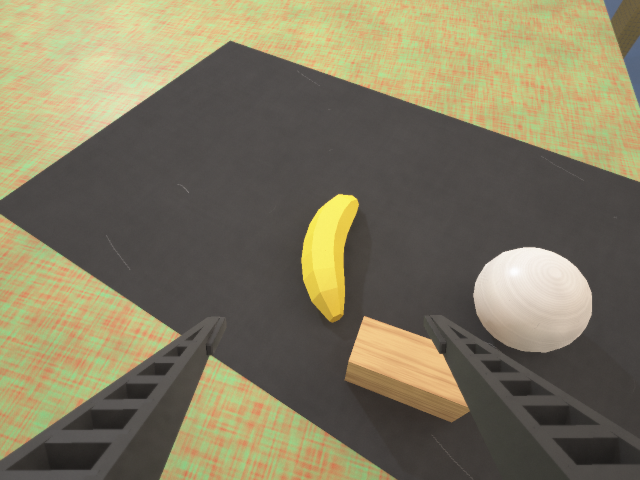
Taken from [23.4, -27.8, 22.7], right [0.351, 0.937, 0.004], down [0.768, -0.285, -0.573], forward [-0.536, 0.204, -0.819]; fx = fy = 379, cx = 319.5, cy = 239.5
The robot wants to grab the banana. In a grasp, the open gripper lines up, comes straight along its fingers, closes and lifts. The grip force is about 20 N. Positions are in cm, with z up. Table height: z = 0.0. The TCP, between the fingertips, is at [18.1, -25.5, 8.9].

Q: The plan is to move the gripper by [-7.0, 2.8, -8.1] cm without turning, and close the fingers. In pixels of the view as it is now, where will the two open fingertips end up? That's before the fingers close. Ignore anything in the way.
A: [268, 264] and [381, 263]

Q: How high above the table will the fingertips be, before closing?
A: 0.8 cm

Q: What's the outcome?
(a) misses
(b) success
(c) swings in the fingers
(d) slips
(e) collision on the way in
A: b
